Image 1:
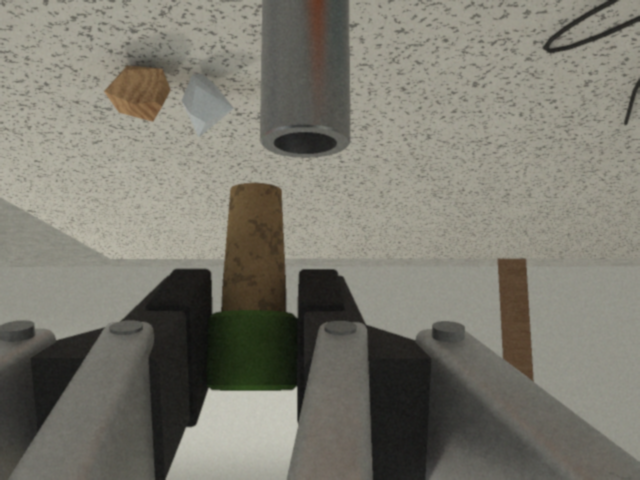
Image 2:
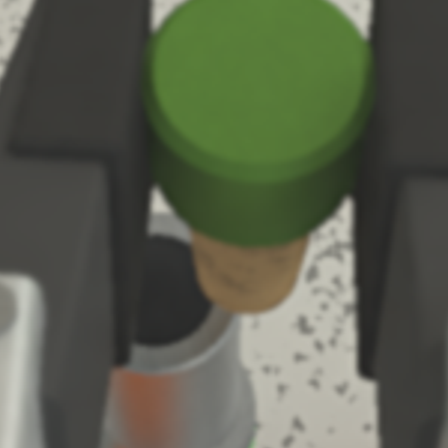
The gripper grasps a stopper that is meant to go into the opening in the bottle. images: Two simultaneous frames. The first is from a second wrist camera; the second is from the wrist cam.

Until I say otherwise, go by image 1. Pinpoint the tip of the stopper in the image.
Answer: (256, 190)
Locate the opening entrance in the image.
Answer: (305, 143)
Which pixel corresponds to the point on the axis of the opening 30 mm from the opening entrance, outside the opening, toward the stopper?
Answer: (304, 289)
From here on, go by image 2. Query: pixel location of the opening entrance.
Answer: (155, 289)
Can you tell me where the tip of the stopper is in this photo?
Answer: (248, 266)
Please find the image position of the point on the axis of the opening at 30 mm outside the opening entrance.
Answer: (140, 167)
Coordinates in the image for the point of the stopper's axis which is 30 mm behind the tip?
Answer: (255, 127)
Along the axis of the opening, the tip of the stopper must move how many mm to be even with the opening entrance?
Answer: 10 mm
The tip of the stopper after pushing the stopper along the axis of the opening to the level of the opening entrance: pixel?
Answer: (246, 301)
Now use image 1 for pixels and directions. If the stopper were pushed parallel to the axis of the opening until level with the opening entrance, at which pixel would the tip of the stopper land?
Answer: (256, 141)
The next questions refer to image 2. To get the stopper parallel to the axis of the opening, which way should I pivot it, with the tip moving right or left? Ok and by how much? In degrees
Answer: 0.0°
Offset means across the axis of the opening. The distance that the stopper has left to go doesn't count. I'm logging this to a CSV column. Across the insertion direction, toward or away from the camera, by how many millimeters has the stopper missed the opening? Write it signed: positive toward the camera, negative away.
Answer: 2
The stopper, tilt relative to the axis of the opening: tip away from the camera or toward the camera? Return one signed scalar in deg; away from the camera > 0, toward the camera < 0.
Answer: 0.0
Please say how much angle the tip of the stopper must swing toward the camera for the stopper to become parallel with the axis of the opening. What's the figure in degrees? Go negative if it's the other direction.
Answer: 0.0
